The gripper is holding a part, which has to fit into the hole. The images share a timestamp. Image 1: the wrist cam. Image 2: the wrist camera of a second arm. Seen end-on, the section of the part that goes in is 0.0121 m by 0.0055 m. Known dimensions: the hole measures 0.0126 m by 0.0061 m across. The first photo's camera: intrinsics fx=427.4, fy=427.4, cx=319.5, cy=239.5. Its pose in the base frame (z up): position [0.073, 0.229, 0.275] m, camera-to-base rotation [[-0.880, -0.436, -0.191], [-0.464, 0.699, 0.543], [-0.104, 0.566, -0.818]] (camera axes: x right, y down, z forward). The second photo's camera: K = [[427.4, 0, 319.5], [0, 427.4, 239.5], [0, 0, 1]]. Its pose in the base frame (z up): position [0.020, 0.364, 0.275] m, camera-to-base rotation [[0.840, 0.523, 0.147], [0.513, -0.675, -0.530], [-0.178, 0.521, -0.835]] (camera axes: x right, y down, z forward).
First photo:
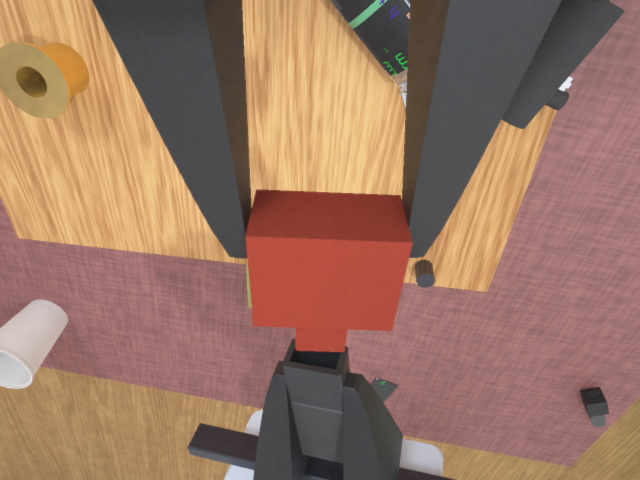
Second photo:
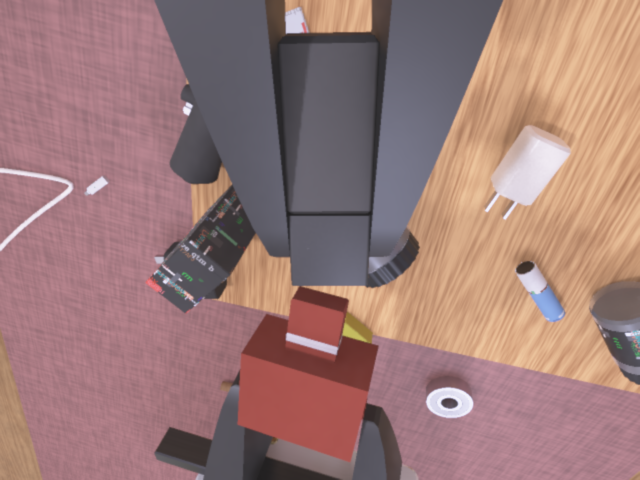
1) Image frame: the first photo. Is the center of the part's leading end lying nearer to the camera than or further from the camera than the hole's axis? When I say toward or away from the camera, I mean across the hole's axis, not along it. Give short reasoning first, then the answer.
The first photo: leading end at [320, 342], hole at [315, 355]
The second photo: leading end at [320, 298], hole at [329, 273]
Let g be the gap along the axis, d the offset away from the first photo's camera, and s the offset to the right in the first photo
s ≈ 1.7 mm
In the first photo it looks 3.0 mm out along the axis: 0.62 g + 0.78 d - 0.01 s = 3.0
In the second photo it looks 5.6 mm out along the axis: 0.83 g - 0.52 d - 0.21 s = 5.6
Solving: g = 6.4 mm, d = -1.2 mm
Answer: nearer

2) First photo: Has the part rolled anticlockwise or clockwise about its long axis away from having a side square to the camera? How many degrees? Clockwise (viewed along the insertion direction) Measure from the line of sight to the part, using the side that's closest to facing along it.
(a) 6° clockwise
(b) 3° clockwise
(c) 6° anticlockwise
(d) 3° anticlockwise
d

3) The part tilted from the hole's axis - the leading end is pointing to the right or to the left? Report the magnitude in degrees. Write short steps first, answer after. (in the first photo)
Leading end at [320, 342]
30 mm back along its center line: [326, 252]
If it were straight, that would be at [307, 248]
The difference has a component of 17.9 px to the right
At about 4.79 px/mm, that's 17.9 / 4.79 = 3.7 mm
Its tail end leans asin(3.7 / 30) = 7° that way, so its leading end points to the left
Answer: left, 7°

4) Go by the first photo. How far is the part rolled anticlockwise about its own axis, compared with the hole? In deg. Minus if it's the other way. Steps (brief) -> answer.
Across its leading end, its midline runs from [297, 341] to [342, 343]
Matched to the hole, that would run from [298, 337] to [342, 348]
So it's rolled about 15° anticlockwise
Answer: 15

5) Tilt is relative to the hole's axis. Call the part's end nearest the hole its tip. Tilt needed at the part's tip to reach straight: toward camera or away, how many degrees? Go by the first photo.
Toward, 4°

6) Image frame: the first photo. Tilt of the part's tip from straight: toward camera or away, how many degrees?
Away, 4°
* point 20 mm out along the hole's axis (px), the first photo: [307, 301]
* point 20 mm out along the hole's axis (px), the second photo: [329, 343]
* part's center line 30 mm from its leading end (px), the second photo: [305, 392]
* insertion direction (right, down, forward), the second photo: [-0.01, -0.87, -0.49]
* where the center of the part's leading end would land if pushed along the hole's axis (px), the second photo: [320, 274]
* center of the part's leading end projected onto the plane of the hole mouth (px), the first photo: [322, 358]

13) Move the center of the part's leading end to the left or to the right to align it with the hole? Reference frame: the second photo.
right
